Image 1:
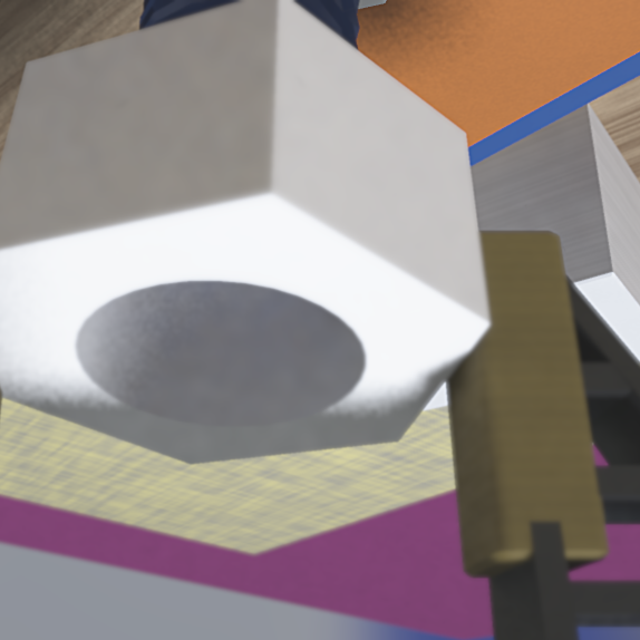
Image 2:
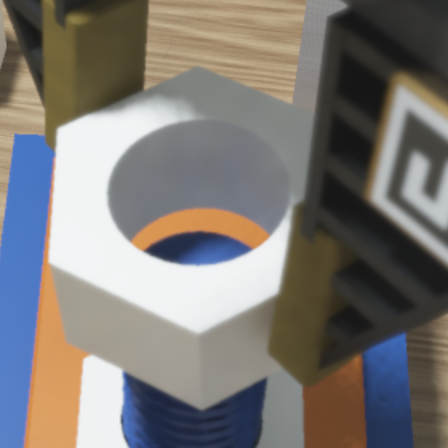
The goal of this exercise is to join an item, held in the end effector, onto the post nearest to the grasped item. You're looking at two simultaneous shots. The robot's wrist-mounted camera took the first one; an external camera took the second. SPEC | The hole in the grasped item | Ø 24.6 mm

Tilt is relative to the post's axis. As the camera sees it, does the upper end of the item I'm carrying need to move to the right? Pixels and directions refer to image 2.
Yes
